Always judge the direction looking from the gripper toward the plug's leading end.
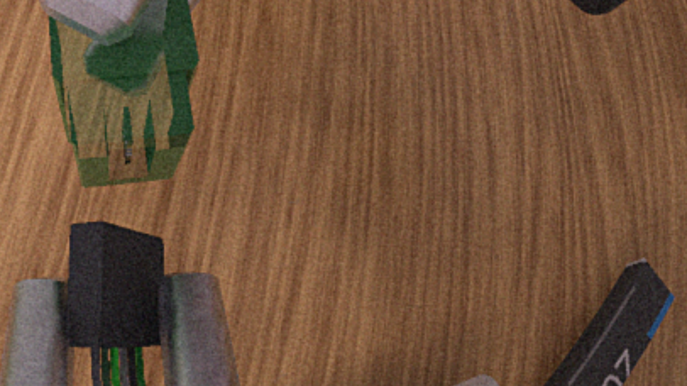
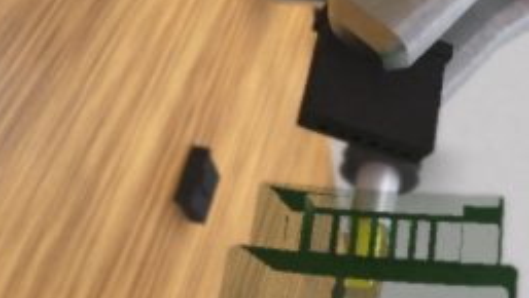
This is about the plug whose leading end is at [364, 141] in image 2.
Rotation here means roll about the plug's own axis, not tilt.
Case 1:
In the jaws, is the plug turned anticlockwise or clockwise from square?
Anticlockwise
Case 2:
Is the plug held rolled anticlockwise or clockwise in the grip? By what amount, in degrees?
30.9° anticlockwise
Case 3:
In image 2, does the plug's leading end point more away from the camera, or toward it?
Toward
